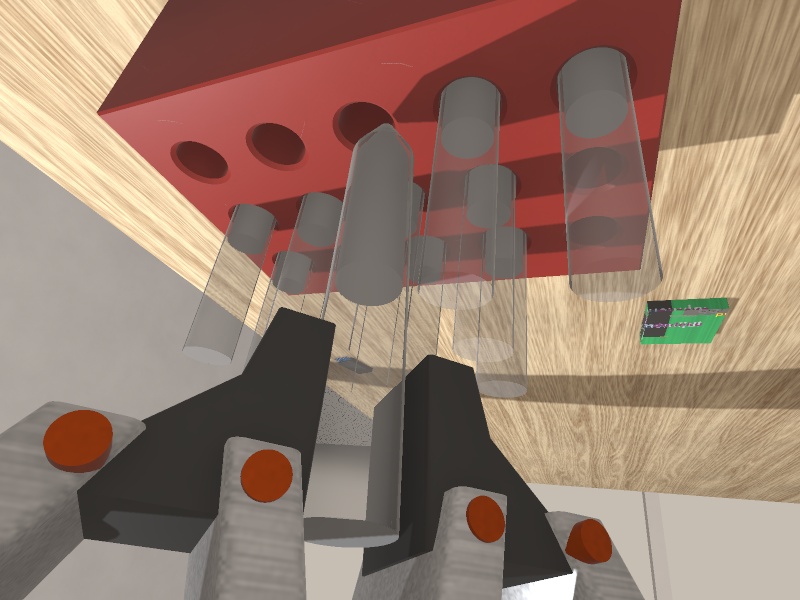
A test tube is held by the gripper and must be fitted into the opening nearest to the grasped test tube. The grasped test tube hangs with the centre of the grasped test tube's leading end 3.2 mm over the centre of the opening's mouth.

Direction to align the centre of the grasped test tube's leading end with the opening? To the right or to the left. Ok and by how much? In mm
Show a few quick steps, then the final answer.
Tip at x=386, y=129, opening at x=366, y=130
Gap along the axis ≈ 3.2 mm
Pushed straight in, it lands at x=388, y=120
Its miss has a component of 19.8 px to the right
Scale that way ≈ 4.23 px/mm
Offset = 19.8 / 4.23 = 4.7 mm
So: 4.7 mm left
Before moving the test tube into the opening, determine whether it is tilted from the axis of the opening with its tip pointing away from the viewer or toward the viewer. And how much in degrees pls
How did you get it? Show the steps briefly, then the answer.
If it were straight, the test tube would be seen about 42° from end-on
It's seen about 30° from end-on
Its rear end leans 42 - 30 = 12° toward the viewer, so its tip points away from the viewer
So: 12° away
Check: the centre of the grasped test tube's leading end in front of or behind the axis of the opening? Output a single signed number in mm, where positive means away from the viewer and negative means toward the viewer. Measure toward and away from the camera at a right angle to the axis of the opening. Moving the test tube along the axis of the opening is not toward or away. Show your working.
Tip at x=386, y=129, opening at x=366, y=130
Gap along the axis ≈ 3.2 mm
Pushed straight in, it lands at x=388, y=120
Its miss has a component of 15.0 px toward the viewer
Scale that way ≈ 3.31 px/mm
Offset = 15.0 / 3.31 = 4.5 mm
So: -4.5
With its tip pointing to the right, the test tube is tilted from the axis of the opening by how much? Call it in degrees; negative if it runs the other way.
-2
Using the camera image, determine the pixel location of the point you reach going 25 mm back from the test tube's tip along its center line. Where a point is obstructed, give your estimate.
x=378, y=197
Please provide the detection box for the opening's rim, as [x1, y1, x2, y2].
[337, 105, 394, 152]
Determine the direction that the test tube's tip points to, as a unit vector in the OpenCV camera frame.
[0.04, -0.77, 0.64]
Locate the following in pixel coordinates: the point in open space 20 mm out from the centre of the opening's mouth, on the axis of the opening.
x=351, y=192
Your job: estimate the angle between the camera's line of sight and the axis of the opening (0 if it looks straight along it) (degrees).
43
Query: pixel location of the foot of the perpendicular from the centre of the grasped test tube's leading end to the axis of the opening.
x=363, y=139
